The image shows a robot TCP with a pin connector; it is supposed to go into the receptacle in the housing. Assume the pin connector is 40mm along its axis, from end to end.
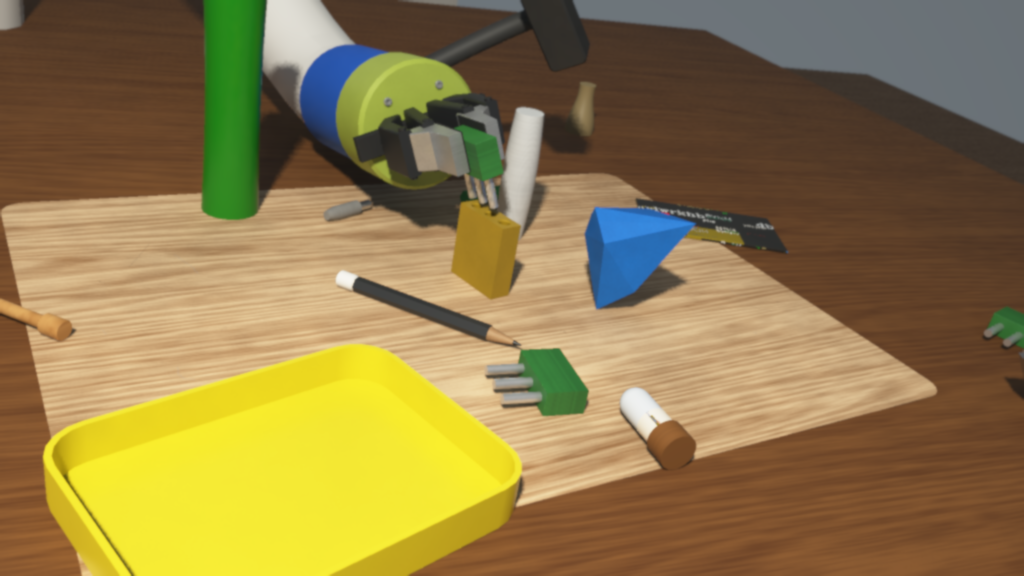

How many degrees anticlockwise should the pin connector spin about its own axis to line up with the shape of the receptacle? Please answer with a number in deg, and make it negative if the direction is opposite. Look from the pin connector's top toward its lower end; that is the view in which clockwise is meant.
9.2
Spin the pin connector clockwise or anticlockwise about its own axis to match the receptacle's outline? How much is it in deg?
anticlockwise, 9.2°
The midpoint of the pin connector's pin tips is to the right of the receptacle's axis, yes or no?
no
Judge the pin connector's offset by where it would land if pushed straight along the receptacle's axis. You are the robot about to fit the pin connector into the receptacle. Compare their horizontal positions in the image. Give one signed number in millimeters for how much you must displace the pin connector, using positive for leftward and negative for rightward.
-5.0 mm
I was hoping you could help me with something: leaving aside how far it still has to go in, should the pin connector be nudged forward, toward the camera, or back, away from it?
forward
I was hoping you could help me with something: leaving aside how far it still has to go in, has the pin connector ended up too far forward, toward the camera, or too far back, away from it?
back
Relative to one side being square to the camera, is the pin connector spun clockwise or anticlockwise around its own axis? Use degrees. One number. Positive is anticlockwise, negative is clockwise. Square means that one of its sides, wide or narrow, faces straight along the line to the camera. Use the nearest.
25.1
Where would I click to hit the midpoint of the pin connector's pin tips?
(483, 201)
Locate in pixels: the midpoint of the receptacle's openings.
(490, 213)
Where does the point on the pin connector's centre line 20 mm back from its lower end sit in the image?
(476, 168)
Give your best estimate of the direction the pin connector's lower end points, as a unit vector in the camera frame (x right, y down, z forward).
[0.18, 0.87, 0.45]
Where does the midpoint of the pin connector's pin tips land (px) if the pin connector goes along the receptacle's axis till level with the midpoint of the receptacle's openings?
(482, 208)
